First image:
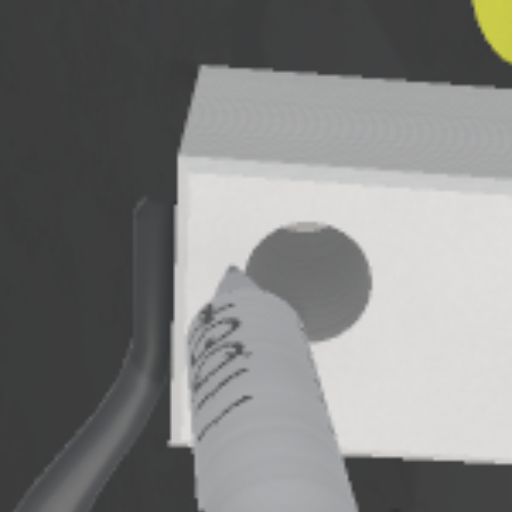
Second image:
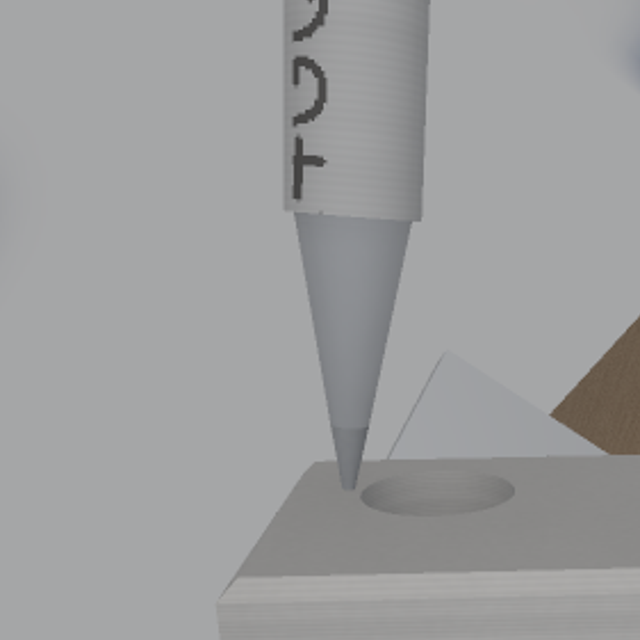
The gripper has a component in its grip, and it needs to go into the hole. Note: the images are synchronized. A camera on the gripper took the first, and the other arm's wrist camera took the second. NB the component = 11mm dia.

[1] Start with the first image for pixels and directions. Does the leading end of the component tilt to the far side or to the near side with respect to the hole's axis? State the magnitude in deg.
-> 2 degrees to the far side
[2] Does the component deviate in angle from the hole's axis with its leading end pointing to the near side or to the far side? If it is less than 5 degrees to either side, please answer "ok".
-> ok
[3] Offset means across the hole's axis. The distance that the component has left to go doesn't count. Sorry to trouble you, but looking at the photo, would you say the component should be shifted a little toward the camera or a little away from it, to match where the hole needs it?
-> away
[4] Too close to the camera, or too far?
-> Too close.
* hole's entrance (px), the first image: [307, 283]
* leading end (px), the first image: [232, 270]
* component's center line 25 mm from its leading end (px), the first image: [248, 355]
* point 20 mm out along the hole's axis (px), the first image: [309, 357]
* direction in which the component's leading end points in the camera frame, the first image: [-0.14, -0.41, 0.90]
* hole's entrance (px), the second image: [438, 491]
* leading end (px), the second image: [348, 488]
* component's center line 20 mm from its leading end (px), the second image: [353, 252]
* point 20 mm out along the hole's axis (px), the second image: [426, 253]
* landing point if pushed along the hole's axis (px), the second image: [348, 490]
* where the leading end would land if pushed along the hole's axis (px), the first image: [232, 269]
